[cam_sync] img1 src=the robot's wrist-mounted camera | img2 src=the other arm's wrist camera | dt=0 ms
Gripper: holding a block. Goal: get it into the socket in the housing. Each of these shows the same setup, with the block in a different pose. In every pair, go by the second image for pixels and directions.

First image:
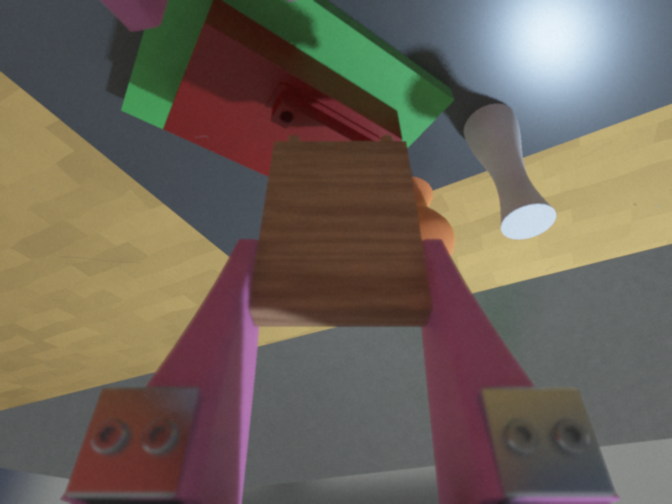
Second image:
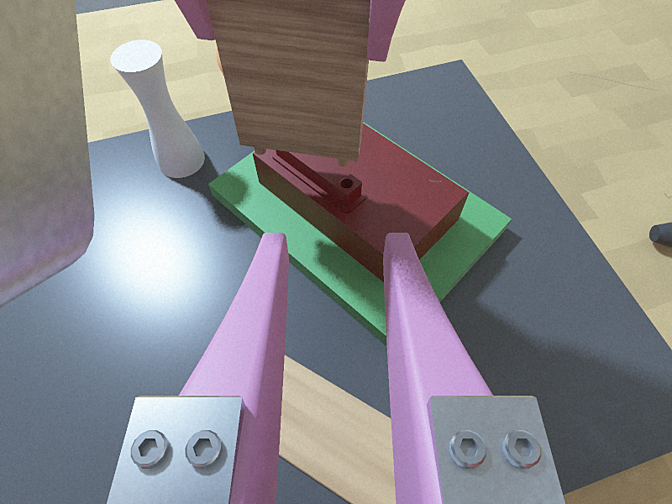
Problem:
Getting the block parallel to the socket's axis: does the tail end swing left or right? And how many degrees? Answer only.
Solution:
Left, 1°

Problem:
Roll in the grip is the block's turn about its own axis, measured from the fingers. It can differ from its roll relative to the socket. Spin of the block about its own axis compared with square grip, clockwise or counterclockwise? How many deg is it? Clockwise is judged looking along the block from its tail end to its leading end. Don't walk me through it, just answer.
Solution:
0°

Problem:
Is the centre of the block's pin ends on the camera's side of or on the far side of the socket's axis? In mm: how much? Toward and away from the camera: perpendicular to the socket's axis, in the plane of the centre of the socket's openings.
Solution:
Camera's side, 2 mm

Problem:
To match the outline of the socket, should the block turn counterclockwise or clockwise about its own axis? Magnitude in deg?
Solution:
Clockwise, 34°

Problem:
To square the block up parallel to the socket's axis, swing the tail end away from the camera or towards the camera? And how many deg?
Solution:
Away, 1°
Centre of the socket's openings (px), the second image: (316, 160)
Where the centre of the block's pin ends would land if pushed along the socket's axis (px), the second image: (302, 166)
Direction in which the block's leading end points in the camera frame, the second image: [-0.02, 0.49, 0.87]

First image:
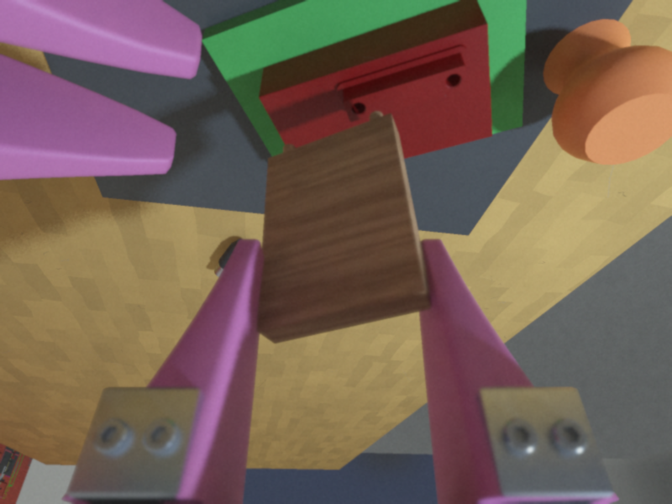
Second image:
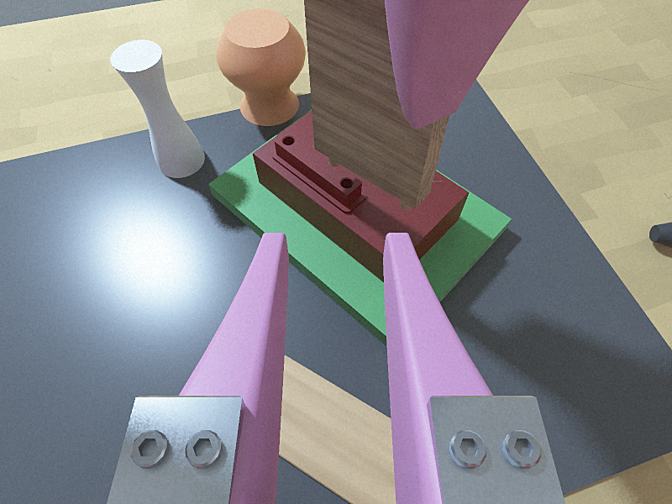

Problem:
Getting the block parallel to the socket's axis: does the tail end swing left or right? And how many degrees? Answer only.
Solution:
Right, 1°

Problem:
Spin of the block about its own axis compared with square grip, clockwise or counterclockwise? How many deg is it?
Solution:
Counterclockwise, 22°

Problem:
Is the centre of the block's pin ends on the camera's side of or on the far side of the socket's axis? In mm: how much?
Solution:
Camera's side, 18 mm

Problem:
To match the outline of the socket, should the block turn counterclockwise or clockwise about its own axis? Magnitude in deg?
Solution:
Clockwise, 4°

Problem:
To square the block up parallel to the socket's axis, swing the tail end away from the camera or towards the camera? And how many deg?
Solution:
Towards, 2°
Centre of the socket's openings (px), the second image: (316, 160)
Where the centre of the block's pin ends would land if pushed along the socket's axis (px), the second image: (368, 196)
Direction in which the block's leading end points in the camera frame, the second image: [0.01, 0.54, 0.84]
